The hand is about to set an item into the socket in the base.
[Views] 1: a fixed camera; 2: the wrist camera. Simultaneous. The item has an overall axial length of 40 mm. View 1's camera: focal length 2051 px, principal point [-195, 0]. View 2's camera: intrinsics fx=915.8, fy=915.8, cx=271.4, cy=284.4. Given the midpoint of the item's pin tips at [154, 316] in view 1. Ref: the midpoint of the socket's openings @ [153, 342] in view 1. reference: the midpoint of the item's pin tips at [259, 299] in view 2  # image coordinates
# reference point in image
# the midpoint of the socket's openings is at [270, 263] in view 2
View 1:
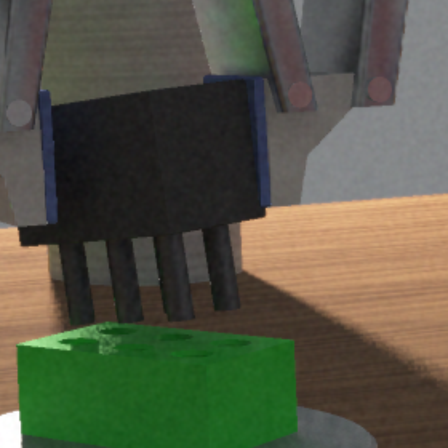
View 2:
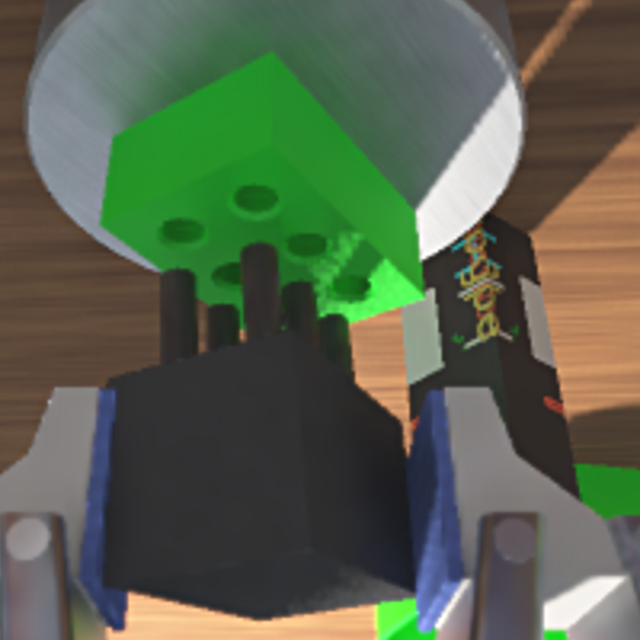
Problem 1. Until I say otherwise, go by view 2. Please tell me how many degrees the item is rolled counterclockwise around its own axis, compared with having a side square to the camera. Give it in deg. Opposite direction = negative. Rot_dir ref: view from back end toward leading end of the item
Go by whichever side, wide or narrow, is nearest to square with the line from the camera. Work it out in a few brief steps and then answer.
Across its leading end, its midline runs from [212, 313] to [309, 285]
Square to the camera, that would run from [205, 303] to [313, 296]
So it's rolled about 25° counterclockwise
Answer: +25
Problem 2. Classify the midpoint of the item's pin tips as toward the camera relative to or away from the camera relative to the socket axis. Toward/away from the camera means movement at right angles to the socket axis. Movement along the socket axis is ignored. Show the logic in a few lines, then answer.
View 2: leading end at [259, 299], socket at [270, 263]
View 1: leading end at [154, 316], socket at [153, 342]
Let g be the gap along the axis, d the offset away from view 2's camera, and s the offset to the right in view 2
s ≈ -1.5 mm
In view 2 it looks 5.1 mm out along the axis: 0.81 g + 0.58 d = 5.1
In view 1 it looks 4.5 mm out along the axis: 0.98 g + 0.16 d - 0.06 s = 4.5
Solving: g = 4.0 mm, d = 3.2 mm
Answer: away
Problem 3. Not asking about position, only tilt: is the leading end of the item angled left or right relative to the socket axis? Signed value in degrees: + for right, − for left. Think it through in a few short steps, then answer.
Leading end at [259, 299]
30 mm back along its center line: [274, 512]
If it were straight, that would be at [255, 505]
The difference has a component of 18.7 px right
At about 8.09 px/mm, that's 18.7 / 8.09 = 2.3 mm
Its back end leans asin(2.3 / 30) = 4° that way, so its leading end points left
Answer: -4
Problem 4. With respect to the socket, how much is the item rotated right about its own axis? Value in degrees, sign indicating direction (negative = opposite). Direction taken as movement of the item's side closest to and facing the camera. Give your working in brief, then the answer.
Across its leading end, its midline runs from [212, 313] to [309, 285]
Matched to the socket, that would run from [216, 316] to [305, 282]
So it's rolled about 8° right
Answer: +8
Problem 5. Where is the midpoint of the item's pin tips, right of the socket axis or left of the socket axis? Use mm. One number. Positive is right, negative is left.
-1.5
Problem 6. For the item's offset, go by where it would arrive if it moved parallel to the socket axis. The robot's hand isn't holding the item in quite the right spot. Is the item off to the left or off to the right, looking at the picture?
It's off to the left.
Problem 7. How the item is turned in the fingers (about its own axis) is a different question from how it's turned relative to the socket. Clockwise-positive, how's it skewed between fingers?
-26°
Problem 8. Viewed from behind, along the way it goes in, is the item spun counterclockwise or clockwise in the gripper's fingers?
counterclockwise
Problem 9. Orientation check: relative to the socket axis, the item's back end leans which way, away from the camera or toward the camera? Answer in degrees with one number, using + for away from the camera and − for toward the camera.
+6
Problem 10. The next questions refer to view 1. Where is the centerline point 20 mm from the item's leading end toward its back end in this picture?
[137, 205]
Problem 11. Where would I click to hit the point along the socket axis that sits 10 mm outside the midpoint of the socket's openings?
[151, 285]
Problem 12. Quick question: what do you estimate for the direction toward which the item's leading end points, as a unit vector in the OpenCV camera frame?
[0.14, 0.99, -0.08]
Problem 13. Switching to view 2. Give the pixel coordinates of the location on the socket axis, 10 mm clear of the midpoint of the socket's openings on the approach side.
[270, 324]
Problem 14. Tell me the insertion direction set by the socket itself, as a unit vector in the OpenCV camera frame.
[0.01, -0.83, 0.56]
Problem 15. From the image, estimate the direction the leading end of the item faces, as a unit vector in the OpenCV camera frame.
[-0.07, -0.88, 0.47]
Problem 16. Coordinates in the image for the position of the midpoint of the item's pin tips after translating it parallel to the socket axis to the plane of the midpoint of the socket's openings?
[260, 276]
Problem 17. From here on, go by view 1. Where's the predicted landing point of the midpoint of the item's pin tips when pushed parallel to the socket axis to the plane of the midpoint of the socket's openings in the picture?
[155, 338]
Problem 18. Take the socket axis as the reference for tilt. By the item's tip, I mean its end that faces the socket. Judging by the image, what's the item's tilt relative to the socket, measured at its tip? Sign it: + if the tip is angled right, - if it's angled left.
6°
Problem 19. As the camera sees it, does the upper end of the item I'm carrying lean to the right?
No
